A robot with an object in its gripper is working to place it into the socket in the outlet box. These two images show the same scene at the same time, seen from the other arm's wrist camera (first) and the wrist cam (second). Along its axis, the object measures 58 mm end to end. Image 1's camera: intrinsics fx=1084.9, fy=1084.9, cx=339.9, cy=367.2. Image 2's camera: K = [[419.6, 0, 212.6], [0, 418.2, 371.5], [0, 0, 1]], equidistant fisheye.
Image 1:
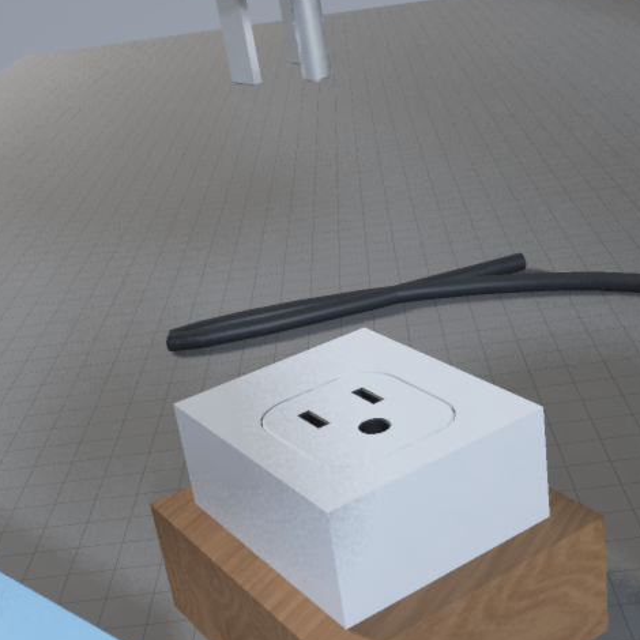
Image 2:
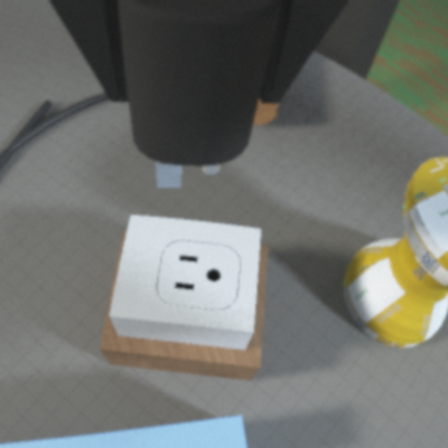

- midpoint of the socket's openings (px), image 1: (356, 415)
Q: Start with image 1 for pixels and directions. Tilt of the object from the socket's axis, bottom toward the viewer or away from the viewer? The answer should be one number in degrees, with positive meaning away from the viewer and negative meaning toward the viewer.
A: 2
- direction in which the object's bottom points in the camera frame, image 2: [-0.08, 0.19, 0.98]
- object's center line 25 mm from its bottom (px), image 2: (192, 102)
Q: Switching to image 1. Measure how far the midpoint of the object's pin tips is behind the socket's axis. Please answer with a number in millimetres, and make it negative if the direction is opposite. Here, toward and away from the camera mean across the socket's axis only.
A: 4.2
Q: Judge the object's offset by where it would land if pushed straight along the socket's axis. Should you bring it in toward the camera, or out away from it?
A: In toward the camera
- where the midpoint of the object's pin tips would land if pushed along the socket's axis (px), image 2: (187, 271)
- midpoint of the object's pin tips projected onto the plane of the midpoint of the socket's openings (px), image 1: (343, 407)
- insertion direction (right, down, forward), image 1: [0.13, 0.90, 0.43]
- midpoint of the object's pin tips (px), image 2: (189, 168)
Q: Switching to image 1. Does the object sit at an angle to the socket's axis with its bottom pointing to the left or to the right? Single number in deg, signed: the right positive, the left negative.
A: 2
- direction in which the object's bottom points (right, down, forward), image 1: [0.15, 0.87, 0.46]
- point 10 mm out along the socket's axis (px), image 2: (199, 261)
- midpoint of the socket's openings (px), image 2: (199, 273)
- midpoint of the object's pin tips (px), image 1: (295, 76)
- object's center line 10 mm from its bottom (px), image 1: (284, 15)
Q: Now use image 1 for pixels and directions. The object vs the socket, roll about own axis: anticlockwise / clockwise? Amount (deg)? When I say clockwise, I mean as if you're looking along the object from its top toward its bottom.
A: anticlockwise, 7°
